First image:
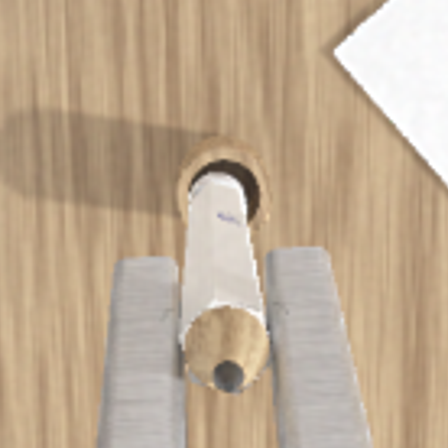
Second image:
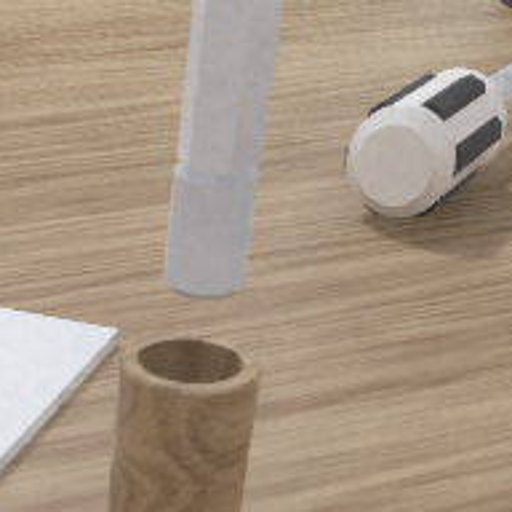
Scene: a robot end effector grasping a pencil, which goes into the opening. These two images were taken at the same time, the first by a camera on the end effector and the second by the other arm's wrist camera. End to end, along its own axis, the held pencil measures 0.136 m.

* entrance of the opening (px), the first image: (224, 196)
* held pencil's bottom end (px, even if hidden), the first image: (217, 200)
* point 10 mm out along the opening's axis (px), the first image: (225, 202)
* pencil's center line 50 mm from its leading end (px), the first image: (219, 241)
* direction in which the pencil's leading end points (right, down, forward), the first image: [-0.02, -0.25, 0.97]
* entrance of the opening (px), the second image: (190, 360)
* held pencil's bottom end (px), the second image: (202, 288)
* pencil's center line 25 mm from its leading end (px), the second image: (232, 46)
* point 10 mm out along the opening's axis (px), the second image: (199, 276)
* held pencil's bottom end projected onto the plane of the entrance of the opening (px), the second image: (193, 365)
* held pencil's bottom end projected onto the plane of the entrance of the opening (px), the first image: (216, 194)
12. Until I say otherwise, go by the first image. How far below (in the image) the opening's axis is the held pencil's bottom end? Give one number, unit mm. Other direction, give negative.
-0.3
